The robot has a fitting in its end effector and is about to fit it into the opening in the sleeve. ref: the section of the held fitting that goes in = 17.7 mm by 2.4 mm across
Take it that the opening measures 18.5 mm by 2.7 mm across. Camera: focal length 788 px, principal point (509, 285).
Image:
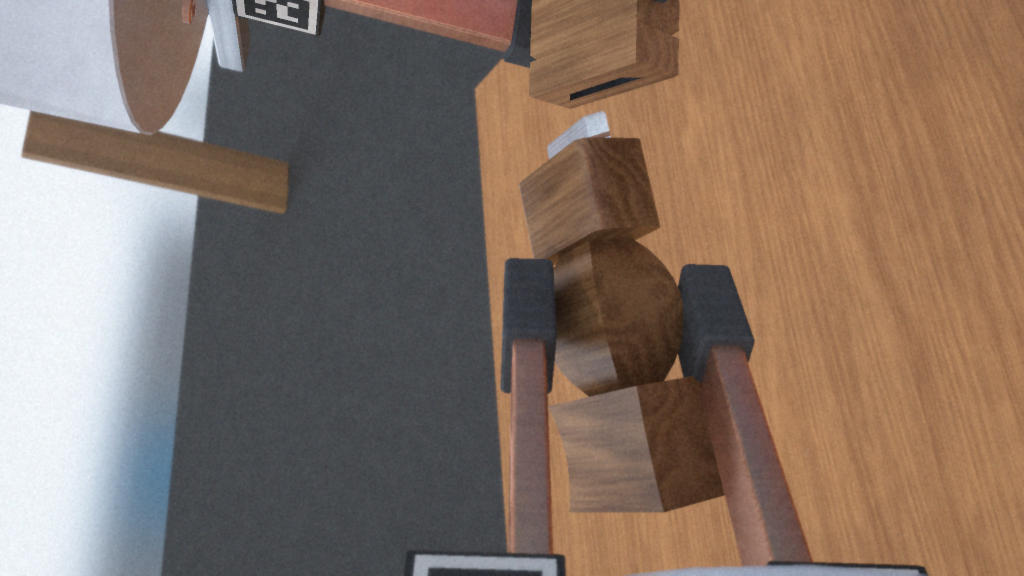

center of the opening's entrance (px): (599, 87)
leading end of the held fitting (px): (570, 131)
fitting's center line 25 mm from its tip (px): (600, 271)
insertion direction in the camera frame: [0.03, -1.00, 0.07]
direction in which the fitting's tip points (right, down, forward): [-0.19, -0.97, 0.18]
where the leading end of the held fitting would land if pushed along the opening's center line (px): (571, 78)
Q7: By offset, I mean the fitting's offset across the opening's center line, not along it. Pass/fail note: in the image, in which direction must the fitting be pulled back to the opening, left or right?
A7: Right
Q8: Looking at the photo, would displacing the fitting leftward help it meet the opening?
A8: No
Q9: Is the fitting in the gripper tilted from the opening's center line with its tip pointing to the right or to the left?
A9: left
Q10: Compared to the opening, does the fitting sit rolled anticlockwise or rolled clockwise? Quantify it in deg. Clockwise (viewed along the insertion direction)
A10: 11° anticlockwise
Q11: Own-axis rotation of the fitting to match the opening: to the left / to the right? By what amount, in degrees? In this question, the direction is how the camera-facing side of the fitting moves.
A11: 11° right
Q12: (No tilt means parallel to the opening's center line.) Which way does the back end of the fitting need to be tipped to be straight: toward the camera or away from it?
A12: The back end needs to be tipped away from the camera.
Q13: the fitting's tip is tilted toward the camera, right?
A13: no
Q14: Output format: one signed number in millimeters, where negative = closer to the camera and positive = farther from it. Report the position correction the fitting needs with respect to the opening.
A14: 5
